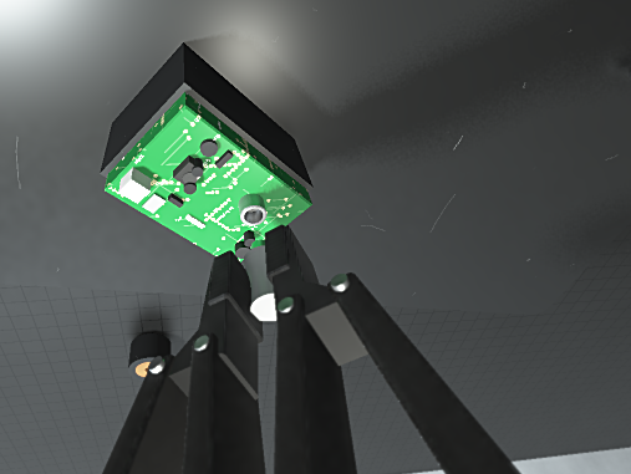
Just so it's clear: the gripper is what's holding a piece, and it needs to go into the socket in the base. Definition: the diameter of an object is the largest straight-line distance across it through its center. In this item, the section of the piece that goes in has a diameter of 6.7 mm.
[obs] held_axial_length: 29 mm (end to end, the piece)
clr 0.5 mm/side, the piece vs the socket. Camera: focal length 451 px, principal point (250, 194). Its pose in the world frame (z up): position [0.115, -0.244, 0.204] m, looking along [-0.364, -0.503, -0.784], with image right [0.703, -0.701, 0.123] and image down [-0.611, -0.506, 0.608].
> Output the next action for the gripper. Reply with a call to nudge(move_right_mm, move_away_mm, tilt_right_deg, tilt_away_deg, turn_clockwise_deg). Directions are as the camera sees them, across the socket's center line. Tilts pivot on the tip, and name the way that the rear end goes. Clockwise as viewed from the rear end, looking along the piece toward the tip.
nudge(0.0, 0.0, 0, 0, 0)

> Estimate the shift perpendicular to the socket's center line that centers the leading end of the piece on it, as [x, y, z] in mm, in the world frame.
[0.0, 0.0, 0.0]

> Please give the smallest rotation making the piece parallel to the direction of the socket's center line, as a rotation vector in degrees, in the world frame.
[0, 0, 0]

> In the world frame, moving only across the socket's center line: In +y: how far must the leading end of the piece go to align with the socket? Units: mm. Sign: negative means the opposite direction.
0

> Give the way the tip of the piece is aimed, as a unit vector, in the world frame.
[0.00, 0.00, -1.00]

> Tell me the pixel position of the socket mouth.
(253, 216)

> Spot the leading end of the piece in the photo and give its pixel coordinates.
(259, 245)

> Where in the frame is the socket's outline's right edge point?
(262, 214)

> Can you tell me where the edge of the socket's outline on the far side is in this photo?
(255, 223)

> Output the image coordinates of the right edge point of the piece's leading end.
(268, 243)

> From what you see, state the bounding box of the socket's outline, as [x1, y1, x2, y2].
[244, 209, 262, 223]

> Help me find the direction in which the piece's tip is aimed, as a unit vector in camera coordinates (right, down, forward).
[-0.12, -0.61, 0.78]

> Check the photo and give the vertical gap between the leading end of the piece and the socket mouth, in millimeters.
17 mm

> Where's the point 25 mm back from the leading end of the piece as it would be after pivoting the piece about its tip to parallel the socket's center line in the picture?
(269, 297)

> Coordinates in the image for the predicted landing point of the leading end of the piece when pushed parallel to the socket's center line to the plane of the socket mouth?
(253, 216)

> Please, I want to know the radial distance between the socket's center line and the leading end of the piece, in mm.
0 mm
